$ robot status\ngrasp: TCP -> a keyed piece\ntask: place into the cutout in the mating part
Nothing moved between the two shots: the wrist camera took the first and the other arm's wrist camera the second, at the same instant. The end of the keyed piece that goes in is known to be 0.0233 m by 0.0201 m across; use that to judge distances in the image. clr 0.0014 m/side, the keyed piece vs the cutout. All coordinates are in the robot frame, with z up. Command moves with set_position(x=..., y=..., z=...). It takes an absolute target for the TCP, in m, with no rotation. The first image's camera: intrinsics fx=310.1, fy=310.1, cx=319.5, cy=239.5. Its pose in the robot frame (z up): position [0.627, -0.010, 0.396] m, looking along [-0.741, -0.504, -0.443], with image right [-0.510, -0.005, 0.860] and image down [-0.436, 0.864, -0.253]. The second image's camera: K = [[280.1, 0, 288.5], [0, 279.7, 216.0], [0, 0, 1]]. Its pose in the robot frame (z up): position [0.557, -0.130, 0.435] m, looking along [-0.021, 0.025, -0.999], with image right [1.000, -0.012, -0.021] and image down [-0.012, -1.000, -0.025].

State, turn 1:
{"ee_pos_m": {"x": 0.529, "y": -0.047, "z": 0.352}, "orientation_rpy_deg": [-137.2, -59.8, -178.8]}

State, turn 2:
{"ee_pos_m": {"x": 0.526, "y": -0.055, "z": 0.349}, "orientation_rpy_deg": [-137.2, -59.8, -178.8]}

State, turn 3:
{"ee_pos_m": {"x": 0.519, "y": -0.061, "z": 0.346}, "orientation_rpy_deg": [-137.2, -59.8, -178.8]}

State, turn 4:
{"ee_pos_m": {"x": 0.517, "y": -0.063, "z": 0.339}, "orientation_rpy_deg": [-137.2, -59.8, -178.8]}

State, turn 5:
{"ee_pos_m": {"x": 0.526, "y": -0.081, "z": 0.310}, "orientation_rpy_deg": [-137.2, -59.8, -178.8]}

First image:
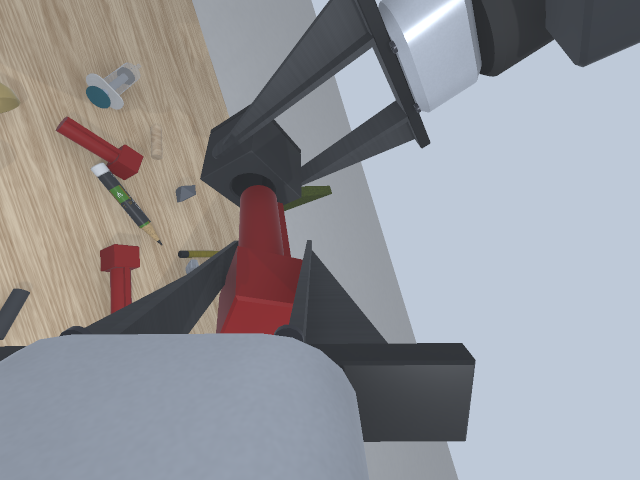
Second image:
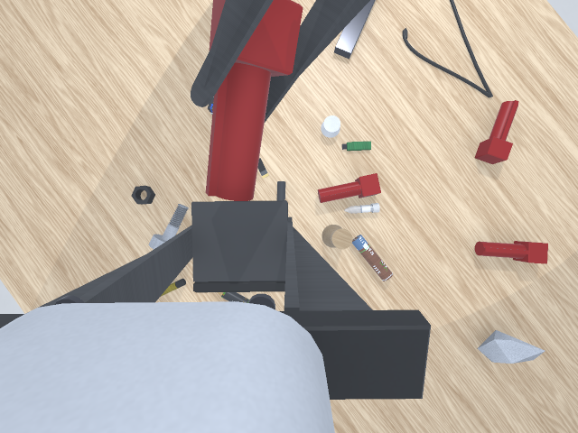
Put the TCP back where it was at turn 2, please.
set_position(x=0.526, y=-0.055, z=0.349)
